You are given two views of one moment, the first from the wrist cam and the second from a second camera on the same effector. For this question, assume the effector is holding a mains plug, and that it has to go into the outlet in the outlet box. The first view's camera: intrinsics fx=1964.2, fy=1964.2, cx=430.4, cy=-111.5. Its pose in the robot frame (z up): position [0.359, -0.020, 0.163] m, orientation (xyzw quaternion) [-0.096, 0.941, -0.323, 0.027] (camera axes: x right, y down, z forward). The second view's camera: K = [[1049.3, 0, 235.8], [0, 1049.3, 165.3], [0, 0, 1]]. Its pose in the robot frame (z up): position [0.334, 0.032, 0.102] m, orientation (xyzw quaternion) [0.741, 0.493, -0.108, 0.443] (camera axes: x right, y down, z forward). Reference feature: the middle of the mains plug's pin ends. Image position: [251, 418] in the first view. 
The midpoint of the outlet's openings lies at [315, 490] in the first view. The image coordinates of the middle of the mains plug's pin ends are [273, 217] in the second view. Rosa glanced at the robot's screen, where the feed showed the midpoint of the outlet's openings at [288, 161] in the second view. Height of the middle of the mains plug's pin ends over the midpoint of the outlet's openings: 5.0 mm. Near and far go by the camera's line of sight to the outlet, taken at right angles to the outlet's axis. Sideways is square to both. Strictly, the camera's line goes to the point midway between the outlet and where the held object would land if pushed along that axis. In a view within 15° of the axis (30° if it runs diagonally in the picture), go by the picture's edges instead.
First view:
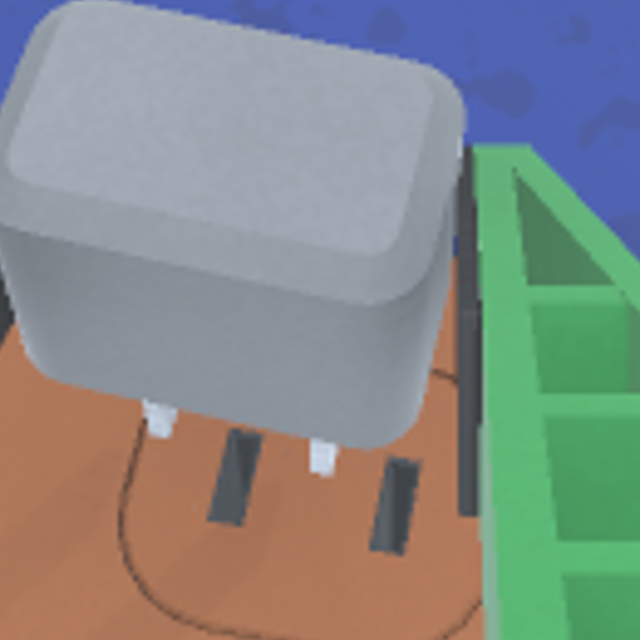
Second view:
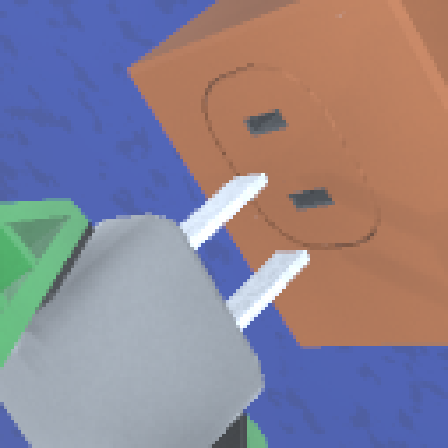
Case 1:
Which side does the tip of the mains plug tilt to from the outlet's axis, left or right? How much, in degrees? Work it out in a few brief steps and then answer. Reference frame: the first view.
Tip at [251, 418]
30 mm back along its center line: [233, 236]
If it were straight, that would be at [223, 234]
The difference has a component of 9.9 px right
At about 15.52 px/mm, that's 9.9 / 15.52 = 0.6 mm
Its tail end leans asin(0.6 / 30) = 1° that way, so its tip points left
Answer: Left, 1°
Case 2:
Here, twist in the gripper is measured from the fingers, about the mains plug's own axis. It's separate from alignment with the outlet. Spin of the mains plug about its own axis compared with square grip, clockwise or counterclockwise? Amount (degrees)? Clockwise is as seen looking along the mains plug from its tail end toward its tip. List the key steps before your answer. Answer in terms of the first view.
Across its tip, its midline runs from [162, 398] to [340, 438]
Square in the fingers, that would run from [158, 416] to [343, 420]
So it's rolled about 12° clockwise
Answer: Clockwise, 12°
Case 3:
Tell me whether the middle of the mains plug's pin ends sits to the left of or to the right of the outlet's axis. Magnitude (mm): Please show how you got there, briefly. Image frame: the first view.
Tip at [251, 418], outlet at [315, 490]
Gap along the axis ≈ 5.0 mm
Pushed straight in, it lands at [254, 443]
Its miss has a component of 54.4 px left
Scale that way ≈ 12.83 px/mm
Offset = 54.4 / 12.83 = 4.2 mm
Answer: Left, 4.2 mm
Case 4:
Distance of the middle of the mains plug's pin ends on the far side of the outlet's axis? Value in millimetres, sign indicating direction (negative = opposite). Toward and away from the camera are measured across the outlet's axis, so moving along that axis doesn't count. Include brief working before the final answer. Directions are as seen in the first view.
The first view: tip at [251, 418], outlet at [315, 490]
The second view: tip at [273, 217], outlet at [288, 161]
Let g be the gap along the axis, d the offset away from the first view's camera, and s the offset to the right in the first view
s ≈ -4.2 mm
In the first view it looks 5.9 mm out along the axis: 0.36 g + 0.93 d + 0.03 s = 5.9
In the second view it looks 6.8 mm out along the axis: 0.79 g + 0.61 d - 0.01 s = 6.8
Solving: g = 5.1 mm, d = 4.5 mm
Answer: 4.5
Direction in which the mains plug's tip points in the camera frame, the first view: [-0.03, 0.61, 0.79]
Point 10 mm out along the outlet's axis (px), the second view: [245, 203]
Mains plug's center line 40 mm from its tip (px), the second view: [71, 409]
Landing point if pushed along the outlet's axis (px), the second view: [294, 196]
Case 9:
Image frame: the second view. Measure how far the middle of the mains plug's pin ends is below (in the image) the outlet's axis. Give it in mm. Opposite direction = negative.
4.1
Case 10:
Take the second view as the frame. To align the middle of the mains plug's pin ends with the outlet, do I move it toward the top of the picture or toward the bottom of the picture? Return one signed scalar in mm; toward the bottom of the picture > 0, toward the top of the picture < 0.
-4.1
